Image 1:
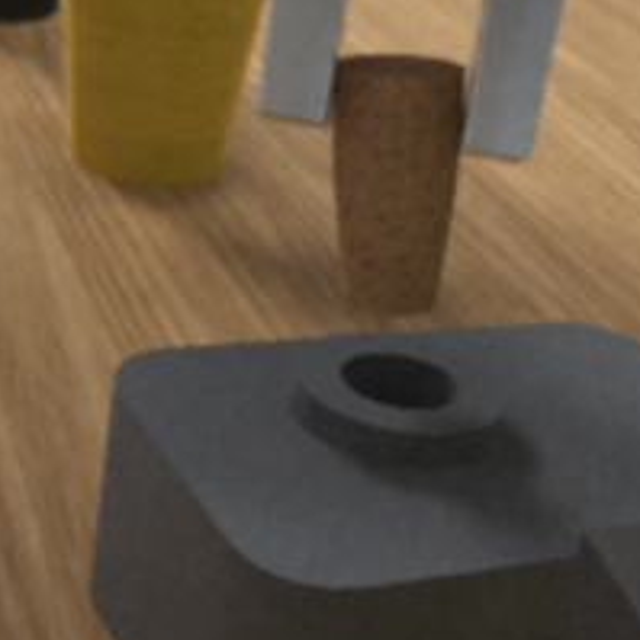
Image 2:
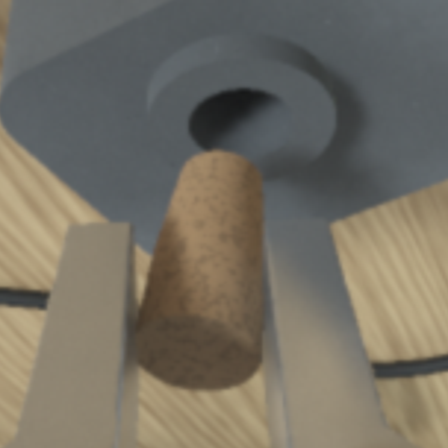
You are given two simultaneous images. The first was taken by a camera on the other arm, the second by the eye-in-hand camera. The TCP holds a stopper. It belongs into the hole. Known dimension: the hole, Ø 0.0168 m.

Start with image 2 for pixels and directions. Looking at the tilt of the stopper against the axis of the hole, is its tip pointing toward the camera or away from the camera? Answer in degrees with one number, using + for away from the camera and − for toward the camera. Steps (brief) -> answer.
Tip at (221, 180)
30 mm back along its center line: (198, 341)
If it were straight, that would be at (228, 352)
The difference has a component of 10.3 px toward the camera
At about 3.89 px/mm, that's 10.3 / 3.89 = 2.6 mm
Its back end leans asin(2.6 / 30) = 5° that way, so its tip points away from the camera
Final answer: 5
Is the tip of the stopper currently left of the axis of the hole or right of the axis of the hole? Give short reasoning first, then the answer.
Tip at (221, 180), hole at (241, 125)
Gap along the axis ≈ 11.3 mm
Pushed straight in, it lands at (219, 125)
Its miss has a component of 22.0 px left
Scale that way ≈ 6.37 px/mm
Offset = 22.0 / 6.37 = 3.5 mm
Final answer: left
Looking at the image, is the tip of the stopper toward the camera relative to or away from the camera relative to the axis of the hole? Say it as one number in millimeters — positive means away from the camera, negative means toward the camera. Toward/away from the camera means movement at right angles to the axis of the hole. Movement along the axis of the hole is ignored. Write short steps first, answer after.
Image 2: tip at (221, 180), hole at (241, 125)
Image 1: tip at (389, 301), hole at (400, 380)
Let g be the gap along the axis, d the offset away from image 2's camera, and s the offset to the right in image 2
s ≈ -3.5 mm
In image 2 it looks 8.2 mm out along the axis: 0.74 g + 0.67 d + 0.01 s = 8.2
In image 1 it looks 10.1 mm out along the axis: 0.9 g - 0.43 d + 0.04 s = 10.1
Solving: g = 11.3 mm, d = -0.2 mm
Final answer: -0.2
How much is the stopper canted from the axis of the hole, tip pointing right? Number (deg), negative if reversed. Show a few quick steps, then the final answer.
Tip at (221, 180)
30 mm back along its center line: (198, 341)
If it were straight, that would be at (228, 352)
The difference has a component of 29.1 px left
At about 7.5 px/mm, that's 29.1 / 7.5 = 3.9 mm
Its back end leans asin(3.9 / 30) = 7° that way, so its tip points right
Final answer: 7
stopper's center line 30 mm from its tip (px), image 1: (398, 81)
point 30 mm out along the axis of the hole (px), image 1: (440, 176)
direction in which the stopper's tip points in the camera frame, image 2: [0.09, -0.71, 0.70]
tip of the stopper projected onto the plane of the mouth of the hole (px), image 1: (375, 375)
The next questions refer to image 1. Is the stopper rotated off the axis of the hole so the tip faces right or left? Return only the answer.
right
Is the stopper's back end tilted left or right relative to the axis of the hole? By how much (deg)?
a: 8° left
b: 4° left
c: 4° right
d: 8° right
a
